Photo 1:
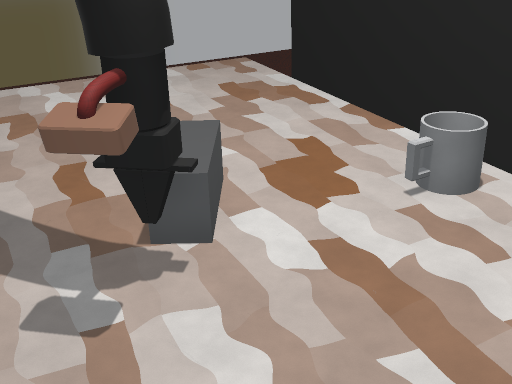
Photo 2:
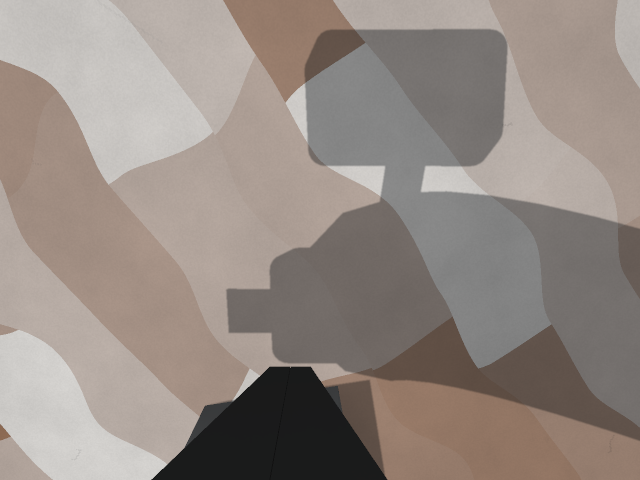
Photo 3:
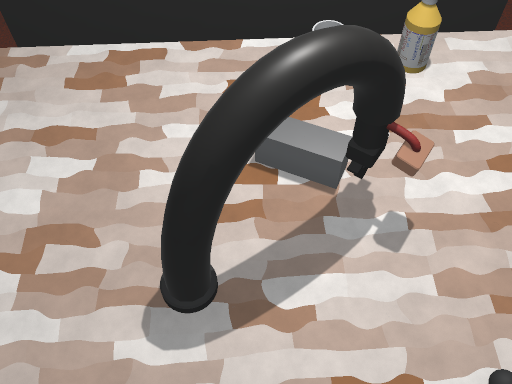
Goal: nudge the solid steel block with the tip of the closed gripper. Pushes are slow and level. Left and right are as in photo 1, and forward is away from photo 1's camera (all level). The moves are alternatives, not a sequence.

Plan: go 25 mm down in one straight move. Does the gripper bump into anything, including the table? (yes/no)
no

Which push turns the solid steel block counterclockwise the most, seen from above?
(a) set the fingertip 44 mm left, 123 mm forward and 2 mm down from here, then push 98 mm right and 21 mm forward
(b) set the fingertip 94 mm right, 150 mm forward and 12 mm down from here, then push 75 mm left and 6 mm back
(b)
